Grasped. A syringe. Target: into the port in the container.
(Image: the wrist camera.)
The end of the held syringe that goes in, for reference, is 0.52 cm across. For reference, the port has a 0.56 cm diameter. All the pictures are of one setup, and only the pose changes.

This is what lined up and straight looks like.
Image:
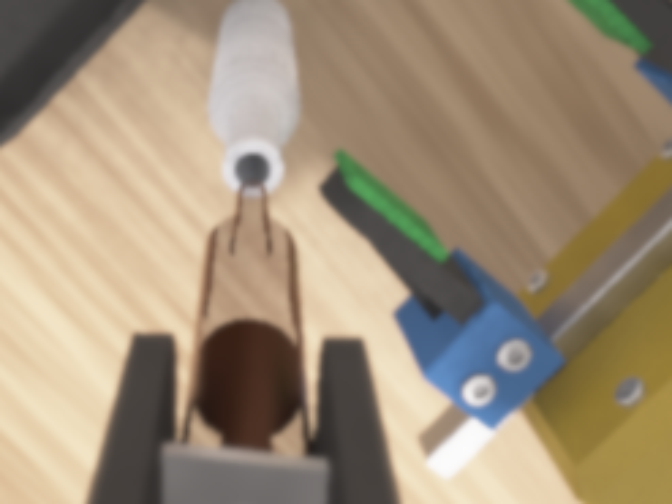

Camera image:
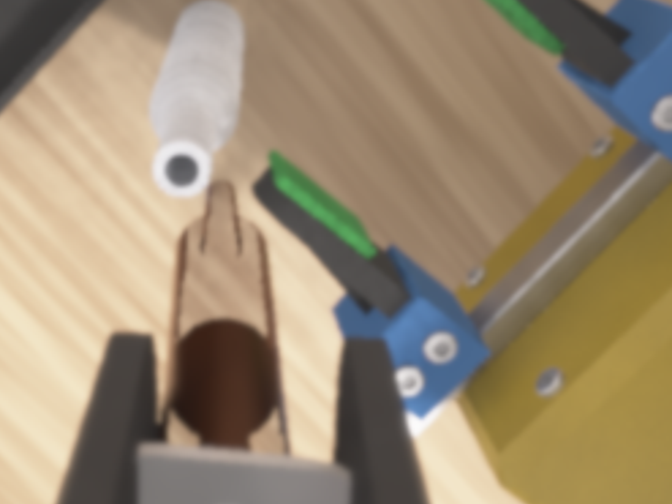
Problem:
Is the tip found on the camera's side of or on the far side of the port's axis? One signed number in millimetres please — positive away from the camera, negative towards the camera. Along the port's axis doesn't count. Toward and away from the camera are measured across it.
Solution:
-3
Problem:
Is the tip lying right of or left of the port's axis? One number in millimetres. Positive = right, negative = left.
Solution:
6
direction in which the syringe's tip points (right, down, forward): [-0.02, -0.43, 0.90]

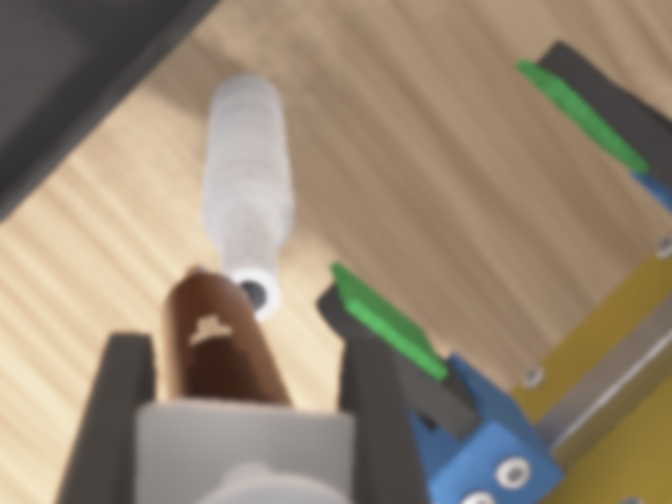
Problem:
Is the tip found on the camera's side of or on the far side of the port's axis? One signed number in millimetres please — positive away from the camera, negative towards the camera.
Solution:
-3
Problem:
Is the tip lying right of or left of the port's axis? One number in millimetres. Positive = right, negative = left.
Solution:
-8
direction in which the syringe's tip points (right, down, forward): [-0.09, -0.23, 0.97]

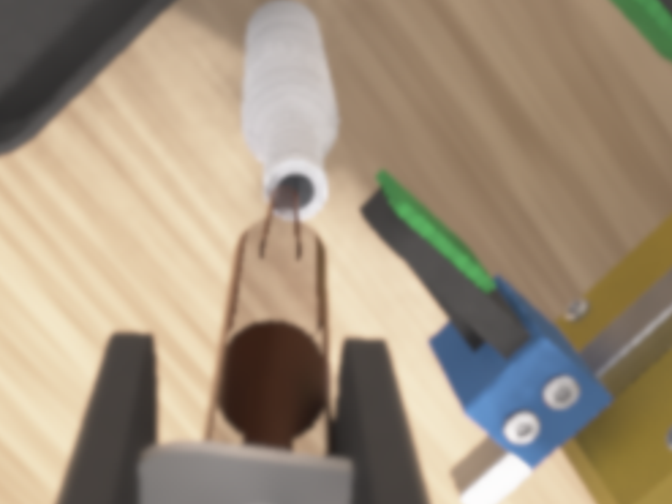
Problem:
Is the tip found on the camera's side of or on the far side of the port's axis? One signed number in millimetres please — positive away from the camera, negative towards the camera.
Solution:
1
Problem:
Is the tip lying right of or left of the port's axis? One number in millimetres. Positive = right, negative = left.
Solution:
-2
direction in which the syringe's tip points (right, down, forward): [0.06, -0.41, 0.91]

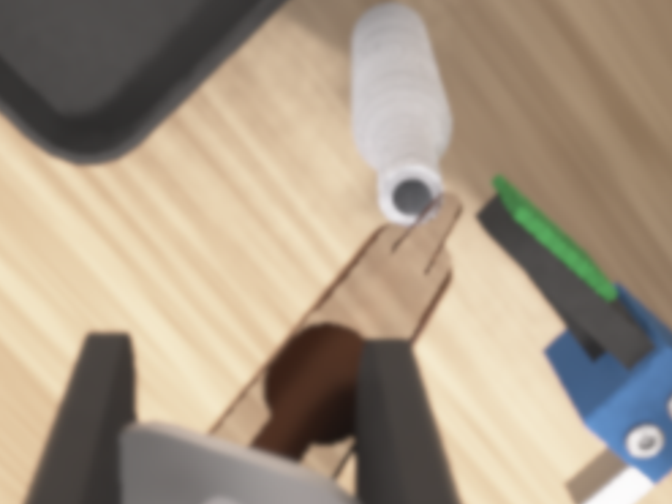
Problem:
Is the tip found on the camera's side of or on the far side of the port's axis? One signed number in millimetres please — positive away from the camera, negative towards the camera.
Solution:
2
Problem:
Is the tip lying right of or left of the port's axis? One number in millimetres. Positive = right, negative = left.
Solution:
5
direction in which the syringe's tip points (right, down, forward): [0.38, -0.39, 0.84]

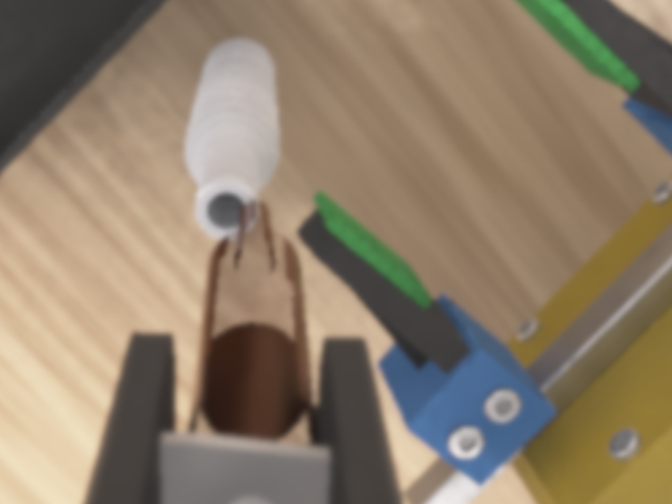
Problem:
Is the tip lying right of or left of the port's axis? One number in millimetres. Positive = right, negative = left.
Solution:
4
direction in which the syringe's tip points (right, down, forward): [0.02, -0.38, 0.93]

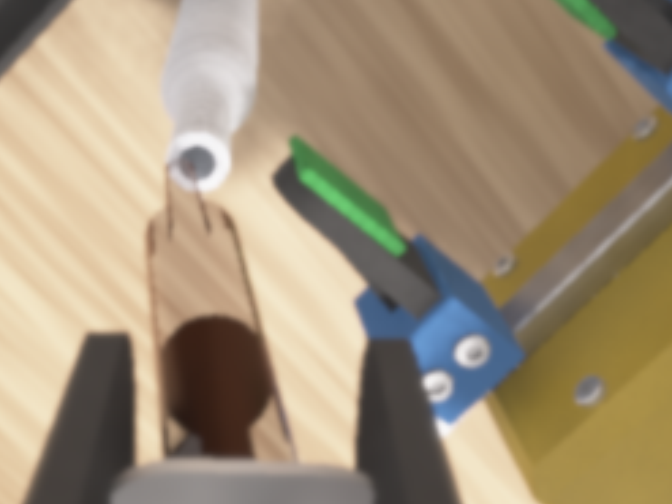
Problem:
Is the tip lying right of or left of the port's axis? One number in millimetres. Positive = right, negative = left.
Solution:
-2
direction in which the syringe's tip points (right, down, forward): [-0.11, -0.47, 0.87]
